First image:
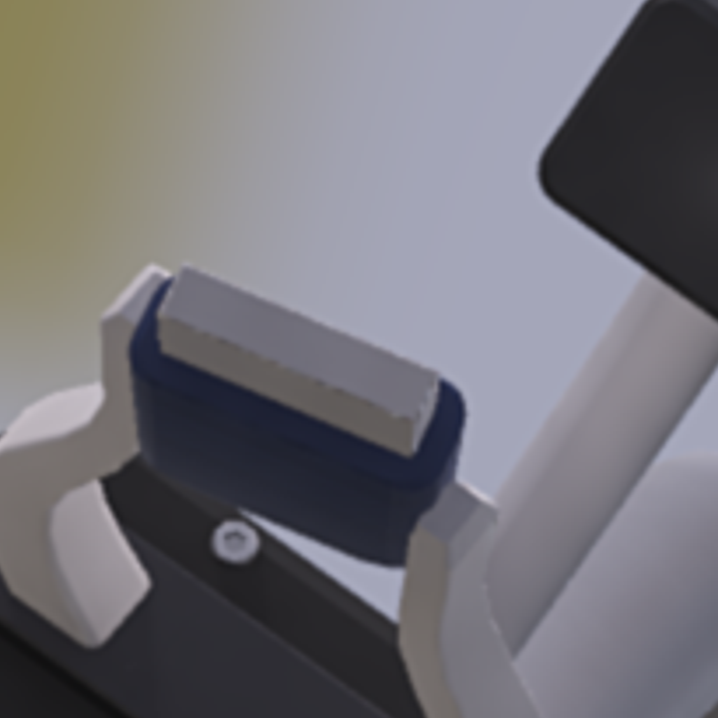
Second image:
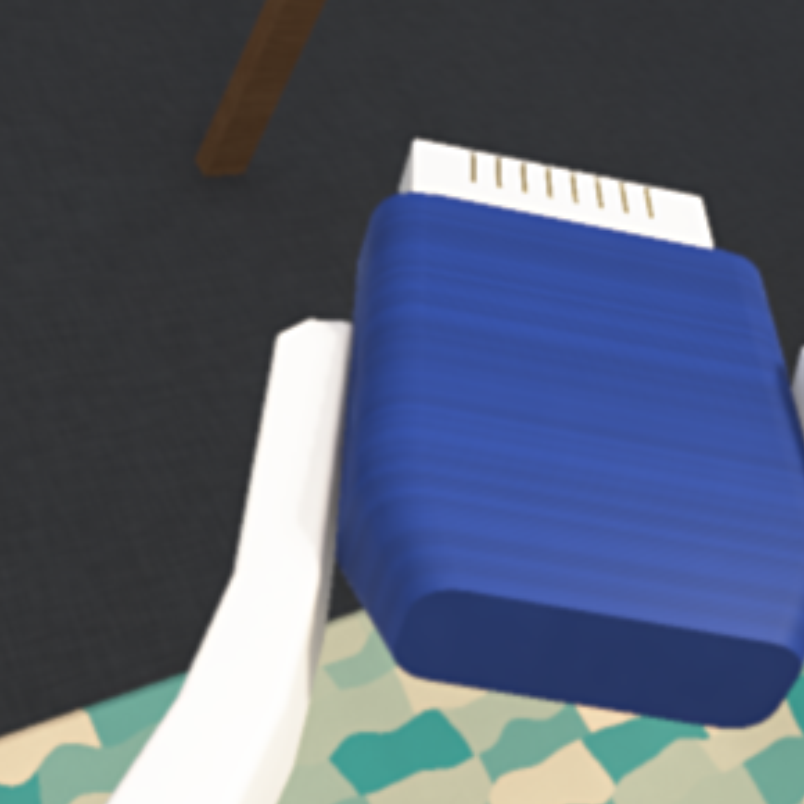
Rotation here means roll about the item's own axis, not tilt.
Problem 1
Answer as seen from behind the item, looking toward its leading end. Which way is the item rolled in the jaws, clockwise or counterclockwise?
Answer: Clockwise
